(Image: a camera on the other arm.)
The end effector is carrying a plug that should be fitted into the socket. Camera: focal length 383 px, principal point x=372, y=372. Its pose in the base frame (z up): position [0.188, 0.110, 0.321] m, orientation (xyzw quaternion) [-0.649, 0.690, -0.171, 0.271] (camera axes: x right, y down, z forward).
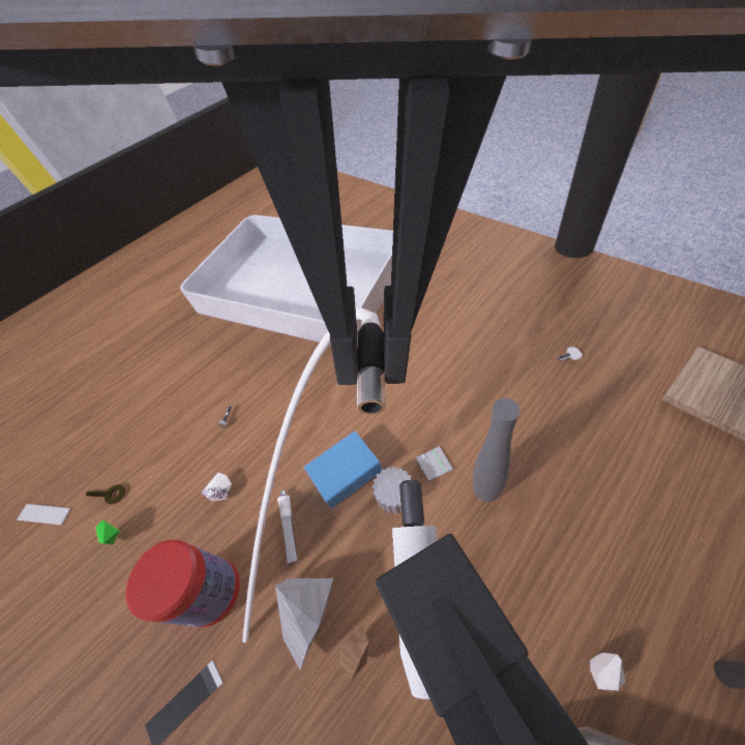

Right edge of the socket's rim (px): x=381, y=407
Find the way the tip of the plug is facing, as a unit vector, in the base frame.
[0.98, 0.01, 0.21]
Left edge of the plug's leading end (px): x=402, y=481
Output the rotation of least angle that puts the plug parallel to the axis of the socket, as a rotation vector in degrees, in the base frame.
[0, 12, 0]
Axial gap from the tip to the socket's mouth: 23.0 mm
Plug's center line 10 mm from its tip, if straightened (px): x=412, y=521
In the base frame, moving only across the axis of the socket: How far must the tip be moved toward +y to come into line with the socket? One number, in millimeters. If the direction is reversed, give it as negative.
9.8
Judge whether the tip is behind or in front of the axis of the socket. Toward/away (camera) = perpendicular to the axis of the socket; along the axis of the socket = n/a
In front
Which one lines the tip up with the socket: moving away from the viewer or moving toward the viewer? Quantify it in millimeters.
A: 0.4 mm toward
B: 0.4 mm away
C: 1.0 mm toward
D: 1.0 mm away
D
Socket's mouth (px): x=371, y=407
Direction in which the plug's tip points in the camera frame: [-0.05, -0.91, 0.42]
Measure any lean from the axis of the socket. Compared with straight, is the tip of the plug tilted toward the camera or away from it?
The tip is tilted 12° toward the camera.
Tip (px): x=409, y=481
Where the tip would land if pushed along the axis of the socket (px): x=404, y=404
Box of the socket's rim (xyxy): [361, 402, 381, 413]
